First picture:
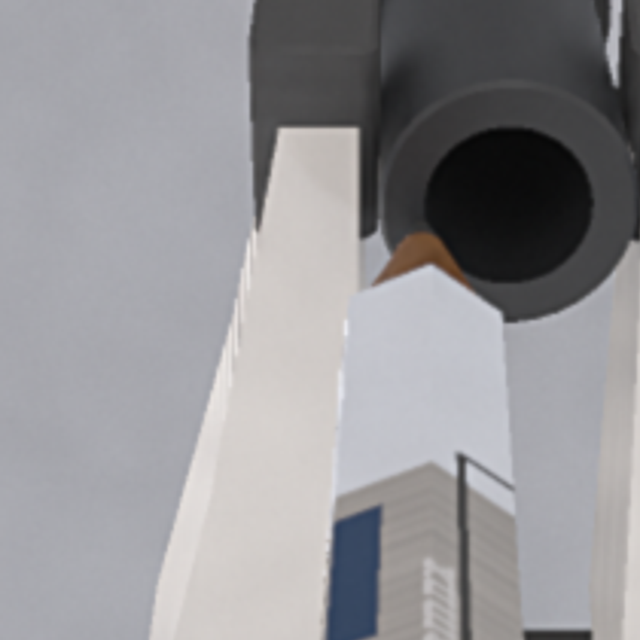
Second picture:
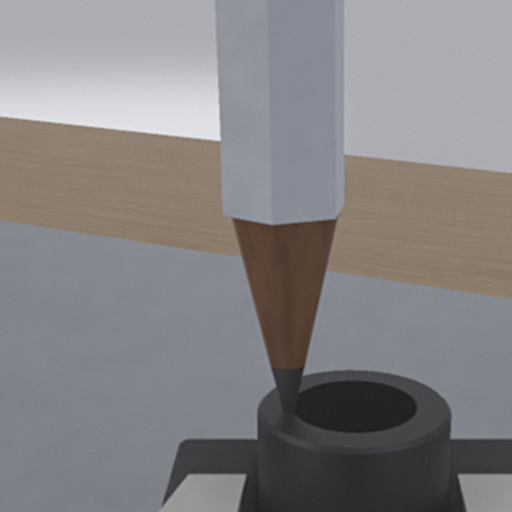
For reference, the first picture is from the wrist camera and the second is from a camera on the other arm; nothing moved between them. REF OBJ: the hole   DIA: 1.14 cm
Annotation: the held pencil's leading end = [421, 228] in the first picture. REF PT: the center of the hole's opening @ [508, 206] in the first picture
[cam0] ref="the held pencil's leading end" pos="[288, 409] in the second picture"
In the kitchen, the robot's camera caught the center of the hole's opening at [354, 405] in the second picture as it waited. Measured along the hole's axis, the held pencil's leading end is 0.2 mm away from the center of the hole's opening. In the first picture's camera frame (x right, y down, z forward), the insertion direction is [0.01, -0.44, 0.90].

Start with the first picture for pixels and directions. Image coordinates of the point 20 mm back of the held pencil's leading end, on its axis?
[420, 358]

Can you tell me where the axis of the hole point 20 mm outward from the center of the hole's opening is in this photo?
[522, 333]

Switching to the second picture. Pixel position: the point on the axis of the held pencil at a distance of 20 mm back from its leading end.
[284, 186]

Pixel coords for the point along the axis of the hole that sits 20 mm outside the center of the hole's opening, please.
[358, 185]

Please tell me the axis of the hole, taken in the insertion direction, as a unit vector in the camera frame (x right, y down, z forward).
[-0.01, 0.96, 0.29]

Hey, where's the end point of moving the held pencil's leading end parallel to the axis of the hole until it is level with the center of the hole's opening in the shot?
[288, 411]

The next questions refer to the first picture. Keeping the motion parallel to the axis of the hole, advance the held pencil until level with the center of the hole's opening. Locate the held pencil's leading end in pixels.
[421, 227]

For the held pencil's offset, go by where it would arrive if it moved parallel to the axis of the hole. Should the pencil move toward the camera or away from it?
toward

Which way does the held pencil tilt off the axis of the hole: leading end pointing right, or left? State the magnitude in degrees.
1° right

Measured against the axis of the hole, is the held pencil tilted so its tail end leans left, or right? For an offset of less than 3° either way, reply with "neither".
neither

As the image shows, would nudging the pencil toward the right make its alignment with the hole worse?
No

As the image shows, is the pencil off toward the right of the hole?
No

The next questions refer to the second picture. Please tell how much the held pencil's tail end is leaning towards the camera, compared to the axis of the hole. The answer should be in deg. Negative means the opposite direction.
0
